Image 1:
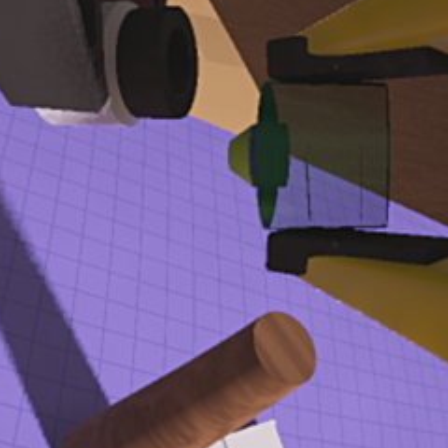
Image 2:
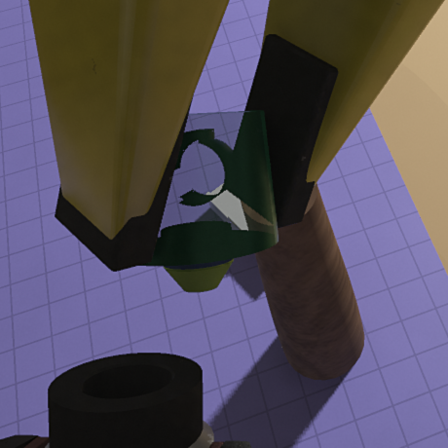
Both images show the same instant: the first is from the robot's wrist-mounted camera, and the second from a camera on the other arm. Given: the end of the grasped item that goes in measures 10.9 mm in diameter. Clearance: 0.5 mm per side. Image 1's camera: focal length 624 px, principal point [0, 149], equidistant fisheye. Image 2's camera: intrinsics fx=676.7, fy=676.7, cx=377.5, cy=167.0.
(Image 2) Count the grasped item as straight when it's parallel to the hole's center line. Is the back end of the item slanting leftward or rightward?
It slants leftward.

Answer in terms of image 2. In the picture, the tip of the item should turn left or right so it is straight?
left

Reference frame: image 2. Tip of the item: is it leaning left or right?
Right.

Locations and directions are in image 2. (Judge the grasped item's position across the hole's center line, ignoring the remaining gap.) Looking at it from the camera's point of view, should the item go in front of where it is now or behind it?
front

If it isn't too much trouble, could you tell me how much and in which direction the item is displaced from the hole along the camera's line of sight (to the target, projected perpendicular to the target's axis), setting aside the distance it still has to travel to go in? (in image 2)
12.5 mm away from the camera

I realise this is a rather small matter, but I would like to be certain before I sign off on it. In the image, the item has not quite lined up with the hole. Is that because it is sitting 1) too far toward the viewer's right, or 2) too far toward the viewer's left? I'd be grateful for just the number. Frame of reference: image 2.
1

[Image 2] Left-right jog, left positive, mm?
10.5 mm

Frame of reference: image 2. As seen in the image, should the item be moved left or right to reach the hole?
Left
